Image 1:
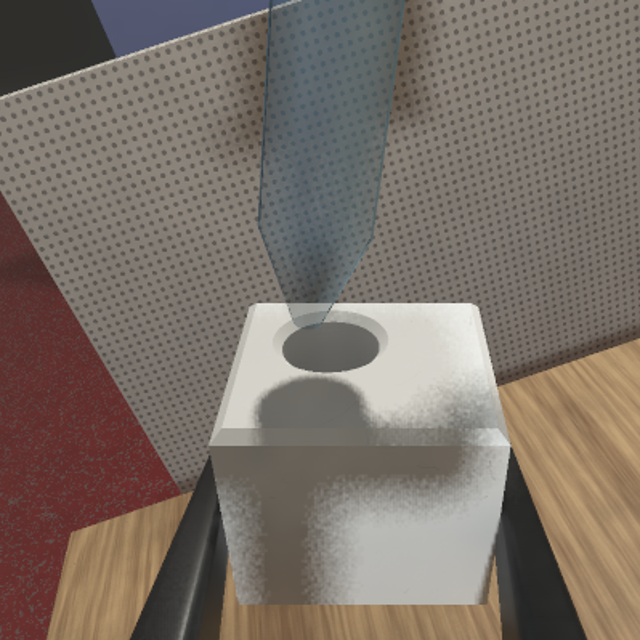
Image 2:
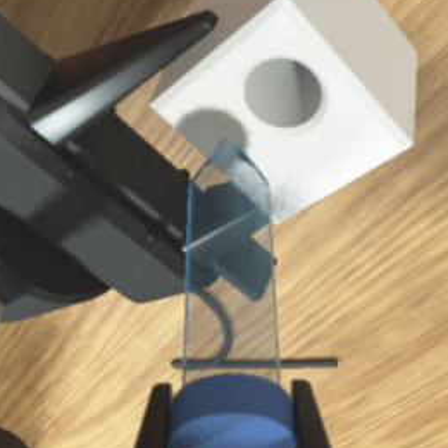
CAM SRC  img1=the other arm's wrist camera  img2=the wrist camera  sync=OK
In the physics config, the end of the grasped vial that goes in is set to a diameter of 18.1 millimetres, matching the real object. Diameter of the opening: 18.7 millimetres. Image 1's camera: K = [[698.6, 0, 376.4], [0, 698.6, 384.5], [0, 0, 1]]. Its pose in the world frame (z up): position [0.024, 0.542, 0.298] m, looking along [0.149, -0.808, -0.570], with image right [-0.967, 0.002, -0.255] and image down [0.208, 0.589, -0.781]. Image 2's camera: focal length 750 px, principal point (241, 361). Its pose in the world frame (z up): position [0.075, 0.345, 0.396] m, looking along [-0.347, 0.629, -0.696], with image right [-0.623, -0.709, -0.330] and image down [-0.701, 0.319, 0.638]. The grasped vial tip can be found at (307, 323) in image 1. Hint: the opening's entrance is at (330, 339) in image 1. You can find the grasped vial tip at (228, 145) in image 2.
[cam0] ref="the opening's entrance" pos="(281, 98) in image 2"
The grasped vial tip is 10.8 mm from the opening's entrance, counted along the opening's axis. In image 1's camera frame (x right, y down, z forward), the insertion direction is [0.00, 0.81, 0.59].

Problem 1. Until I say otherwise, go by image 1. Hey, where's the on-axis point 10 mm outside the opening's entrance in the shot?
(328, 293)
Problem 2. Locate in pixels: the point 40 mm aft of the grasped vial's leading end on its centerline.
(331, 65)
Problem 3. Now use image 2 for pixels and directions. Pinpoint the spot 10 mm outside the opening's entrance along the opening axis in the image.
(275, 124)
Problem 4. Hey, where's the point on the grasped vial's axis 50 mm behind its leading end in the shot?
(230, 310)
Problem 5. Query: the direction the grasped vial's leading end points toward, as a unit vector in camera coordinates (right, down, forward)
[-0.02, -0.82, 0.58]
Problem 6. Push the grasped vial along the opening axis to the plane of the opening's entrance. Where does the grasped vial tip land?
(236, 117)
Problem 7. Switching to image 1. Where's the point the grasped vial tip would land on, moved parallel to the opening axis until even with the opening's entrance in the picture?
(310, 376)
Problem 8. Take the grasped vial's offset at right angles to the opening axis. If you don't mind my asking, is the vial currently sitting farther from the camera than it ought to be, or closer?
closer
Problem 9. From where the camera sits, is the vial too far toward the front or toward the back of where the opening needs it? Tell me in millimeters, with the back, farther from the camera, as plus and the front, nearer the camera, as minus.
-11.8 mm
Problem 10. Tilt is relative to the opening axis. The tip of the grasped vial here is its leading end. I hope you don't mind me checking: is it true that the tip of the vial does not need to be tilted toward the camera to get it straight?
Yes
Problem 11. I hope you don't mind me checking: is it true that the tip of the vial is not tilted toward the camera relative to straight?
No
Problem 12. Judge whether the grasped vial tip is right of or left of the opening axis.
Left
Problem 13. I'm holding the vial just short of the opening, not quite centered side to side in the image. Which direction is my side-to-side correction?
Rightward.
